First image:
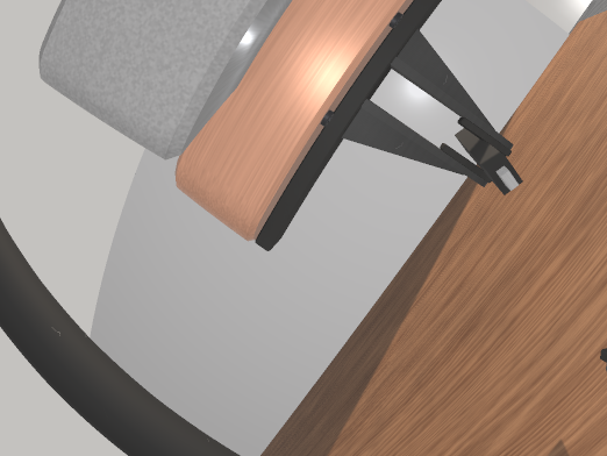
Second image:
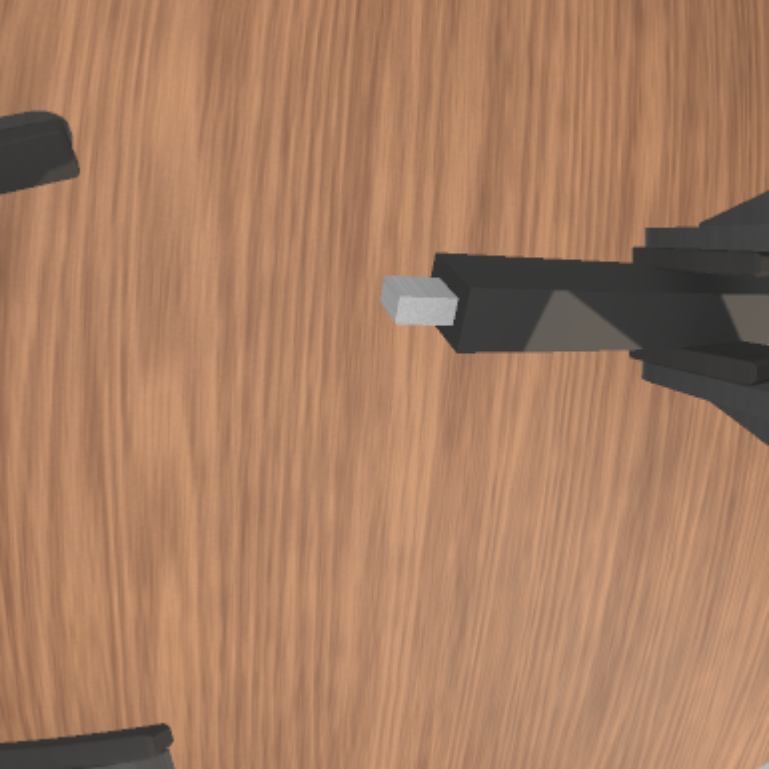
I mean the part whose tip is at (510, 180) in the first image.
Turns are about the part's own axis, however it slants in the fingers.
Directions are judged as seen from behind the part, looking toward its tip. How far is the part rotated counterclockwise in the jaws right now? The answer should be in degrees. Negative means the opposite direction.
18.5

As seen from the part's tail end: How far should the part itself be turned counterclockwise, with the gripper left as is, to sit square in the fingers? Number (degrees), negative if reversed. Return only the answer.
-18.5

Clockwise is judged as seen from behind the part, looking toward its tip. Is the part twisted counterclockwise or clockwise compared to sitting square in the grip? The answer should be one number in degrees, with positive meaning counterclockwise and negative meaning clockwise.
18.5

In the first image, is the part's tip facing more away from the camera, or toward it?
toward
